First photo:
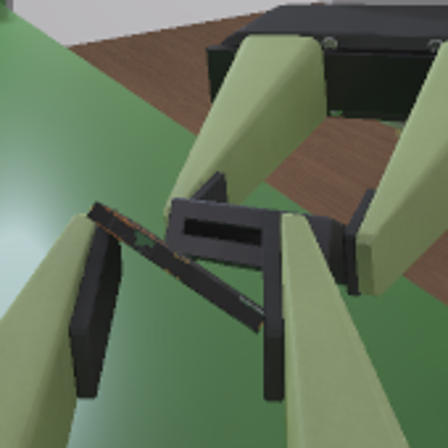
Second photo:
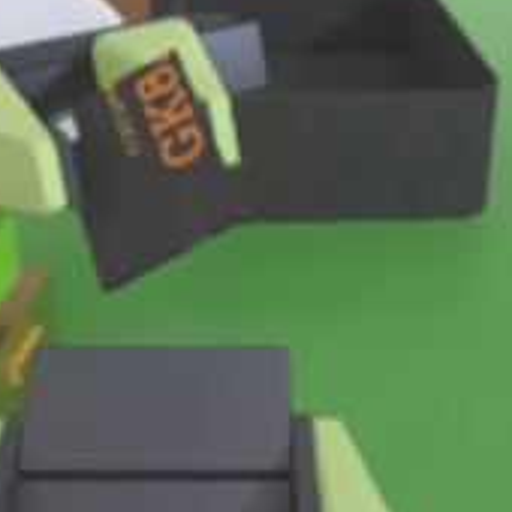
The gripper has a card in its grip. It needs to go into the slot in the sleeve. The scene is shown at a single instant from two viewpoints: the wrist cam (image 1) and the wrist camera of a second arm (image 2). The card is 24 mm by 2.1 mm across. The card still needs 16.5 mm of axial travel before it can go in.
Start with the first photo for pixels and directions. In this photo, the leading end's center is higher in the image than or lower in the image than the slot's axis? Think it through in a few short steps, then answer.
Leading end at [195, 270], slot at [243, 235]
Gap along the axis ≈ 16.5 mm
Pushed straight in, it lands at [236, 278]
Its miss has a component of 43.6 px toward the bottom of the picture
Scale that way ≈ 6.32 px/mm
Offset = 43.6 / 6.32 = 6.9 mm
Final answer: Lower
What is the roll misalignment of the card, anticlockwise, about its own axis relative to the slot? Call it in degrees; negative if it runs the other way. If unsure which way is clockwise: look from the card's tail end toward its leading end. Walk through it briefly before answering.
Across its leading end, its midline runs from [191, 277] to [198, 264]
Matched to the slot, that would run from [194, 278] to [196, 263]
So it's rolled about 22° clockwise
Final answer: -22
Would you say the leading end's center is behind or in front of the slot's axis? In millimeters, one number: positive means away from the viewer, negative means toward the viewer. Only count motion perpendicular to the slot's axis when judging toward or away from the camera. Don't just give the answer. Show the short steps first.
The first photo: leading end at [195, 270], slot at [243, 235]
The second photo: leading end at [175, 255], slot at [163, 357]
Let g be the gap along the axis, d the offset away from the first photo's camera, and s the offset downward in the first photo
s ≈ 6.9 mm
In the first photo it looks 5.9 mm out along the axis: 0.39 g + 0.92 d - 0.06 s = 5.9
In the second photo it looks 14.0 mm out along the axis: 0.96 g + 0.04 d - 0.27 s = 14.0
Solving: g = 16.5 mm, d = -0.1 mm
Final answer: -0.1
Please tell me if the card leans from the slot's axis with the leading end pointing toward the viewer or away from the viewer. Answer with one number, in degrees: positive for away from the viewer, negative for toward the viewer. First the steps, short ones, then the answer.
If it were straight, the card would be seen about 26° from end-on
It's seen about 5° from end-on
Its tail end leans 26 - 5 = 21° toward the viewer, so its leading end points away from the viewer
Final answer: 21
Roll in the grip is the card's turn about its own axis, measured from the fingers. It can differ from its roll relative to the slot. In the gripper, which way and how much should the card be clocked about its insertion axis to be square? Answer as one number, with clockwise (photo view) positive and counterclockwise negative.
-30°
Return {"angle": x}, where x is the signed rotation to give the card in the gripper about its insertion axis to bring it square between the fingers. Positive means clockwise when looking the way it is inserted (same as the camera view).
{"angle": -30}
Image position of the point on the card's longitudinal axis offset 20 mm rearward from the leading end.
[182, 267]
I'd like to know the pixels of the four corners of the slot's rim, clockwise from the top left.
[184, 219], [309, 237], [307, 252], [182, 233]
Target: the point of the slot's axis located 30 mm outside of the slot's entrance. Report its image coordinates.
[165, 211]
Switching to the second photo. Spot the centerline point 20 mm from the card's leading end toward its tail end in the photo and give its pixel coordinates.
[135, 143]
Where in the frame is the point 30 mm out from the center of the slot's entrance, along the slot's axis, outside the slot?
[174, 150]
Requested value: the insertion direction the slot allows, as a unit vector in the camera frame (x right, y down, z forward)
[0.00, 0.81, -0.58]
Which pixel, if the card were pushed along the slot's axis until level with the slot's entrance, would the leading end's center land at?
[169, 372]
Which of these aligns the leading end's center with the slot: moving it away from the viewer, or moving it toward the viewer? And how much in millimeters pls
Toward, 6.8 mm
